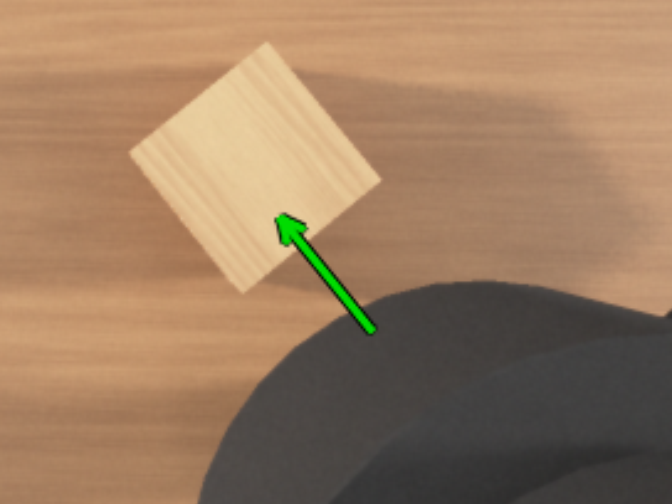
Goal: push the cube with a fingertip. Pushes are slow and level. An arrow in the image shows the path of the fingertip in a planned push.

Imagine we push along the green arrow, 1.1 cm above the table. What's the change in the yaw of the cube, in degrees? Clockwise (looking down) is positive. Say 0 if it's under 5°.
0
